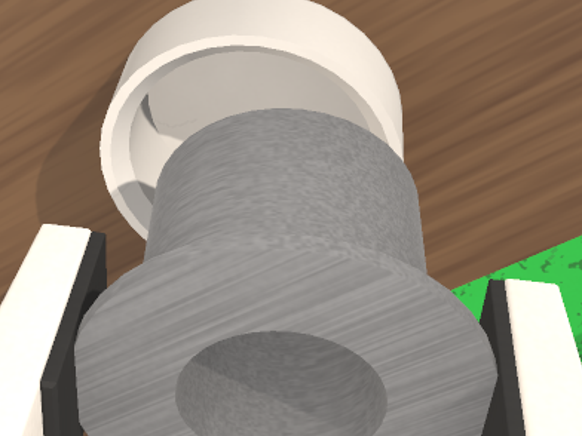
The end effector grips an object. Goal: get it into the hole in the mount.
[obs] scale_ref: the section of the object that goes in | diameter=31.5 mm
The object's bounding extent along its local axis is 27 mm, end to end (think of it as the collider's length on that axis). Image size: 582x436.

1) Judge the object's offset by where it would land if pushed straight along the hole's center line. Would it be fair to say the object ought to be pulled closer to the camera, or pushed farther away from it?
pushed
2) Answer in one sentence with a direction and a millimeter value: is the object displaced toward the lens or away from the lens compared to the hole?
It is displaced 0.6 mm toward the lens.
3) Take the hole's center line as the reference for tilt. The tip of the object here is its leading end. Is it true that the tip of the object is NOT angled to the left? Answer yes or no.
no
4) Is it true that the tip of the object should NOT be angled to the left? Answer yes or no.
yes
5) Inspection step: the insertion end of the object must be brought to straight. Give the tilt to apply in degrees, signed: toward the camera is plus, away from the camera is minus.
-5°
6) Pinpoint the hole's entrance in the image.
(248, 167)
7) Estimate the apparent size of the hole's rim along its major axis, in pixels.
251 px
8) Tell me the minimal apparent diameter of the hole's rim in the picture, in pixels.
200 px
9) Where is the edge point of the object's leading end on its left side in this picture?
(154, 196)
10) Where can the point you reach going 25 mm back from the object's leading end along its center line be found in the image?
(280, 385)
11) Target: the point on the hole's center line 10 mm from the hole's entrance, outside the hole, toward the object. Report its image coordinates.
(240, 217)
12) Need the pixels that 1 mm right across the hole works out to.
7.9
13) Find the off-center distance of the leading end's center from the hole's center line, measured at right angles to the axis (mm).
5.2 mm
